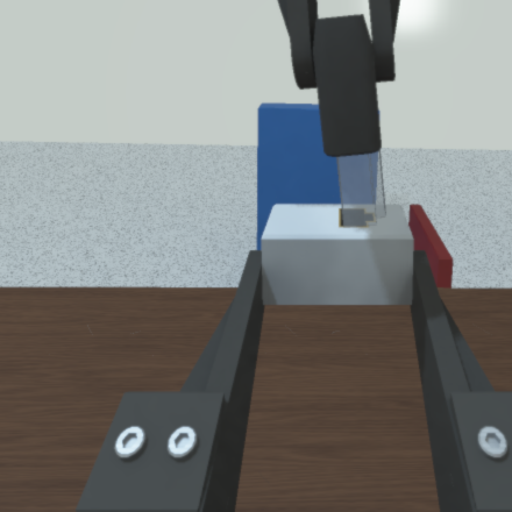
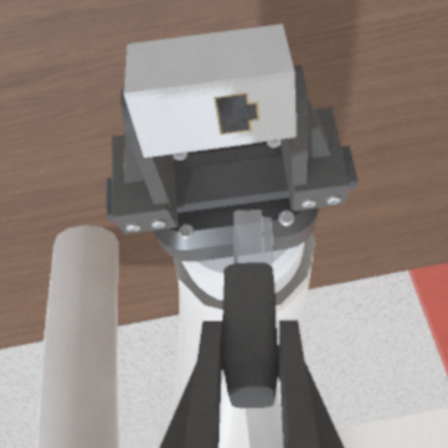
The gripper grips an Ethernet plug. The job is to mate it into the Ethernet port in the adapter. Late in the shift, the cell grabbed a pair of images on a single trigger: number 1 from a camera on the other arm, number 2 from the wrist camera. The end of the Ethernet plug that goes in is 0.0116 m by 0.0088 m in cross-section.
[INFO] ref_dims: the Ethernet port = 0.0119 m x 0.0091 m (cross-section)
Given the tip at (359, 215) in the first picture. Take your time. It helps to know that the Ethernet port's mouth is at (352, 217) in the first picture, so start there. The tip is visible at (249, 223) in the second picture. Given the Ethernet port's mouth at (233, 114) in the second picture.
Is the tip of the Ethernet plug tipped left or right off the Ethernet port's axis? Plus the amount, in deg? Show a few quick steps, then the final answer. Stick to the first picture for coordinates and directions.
Tip at (359, 215)
30 mm back along its center line: (345, 73)
If it were straight, that would be at (360, 73)
The difference has a component of 15.0 px left
At about 4.98 px/mm, that's 15.0 / 4.98 = 3.0 mm
Its rear end leans asin(3.0 / 30) = 6° that way, so its tip points right
So: Right, 6 deg

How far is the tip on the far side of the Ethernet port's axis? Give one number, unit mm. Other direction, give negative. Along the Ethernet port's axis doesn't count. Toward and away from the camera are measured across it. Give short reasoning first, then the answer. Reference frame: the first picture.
The first picture: tip at (359, 215), Ethernet port at (352, 217)
The second picture: tip at (249, 223), Ethernet port at (233, 114)
Let g be the gap along the axis, d the offset away from the first picture's camera, and s the offset to the right in the first picture
s ≈ 1.5 mm
In the first picture it looks 0.4 mm out along the axis: 0.92 g + 0.39 d = 0.4
In the second picture it looks 27.6 mm out along the axis: 0.71 g - 0.71 d + 0.02 s = 27.6
Solving: g = 11.9 mm, d = -27.0 mm
So: -27.0

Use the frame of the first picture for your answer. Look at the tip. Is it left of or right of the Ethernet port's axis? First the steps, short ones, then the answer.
Tip at (359, 215), Ethernet port at (352, 217)
Gap along the axis ≈ 11.9 mm
Pushed straight in, it lands at (358, 268)
Its miss has a component of 6.3 px right
Scale that way ≈ 4.12 px/mm
Offset = 6.3 / 4.12 = 1.5 mm
So: Right
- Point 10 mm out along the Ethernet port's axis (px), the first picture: (352, 181)
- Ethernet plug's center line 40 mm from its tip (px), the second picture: (251, 391)
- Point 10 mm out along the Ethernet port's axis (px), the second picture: (237, 146)
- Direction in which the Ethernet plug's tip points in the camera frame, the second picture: [-0.01, -0.71, 0.71]
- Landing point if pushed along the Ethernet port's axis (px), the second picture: (244, 186)
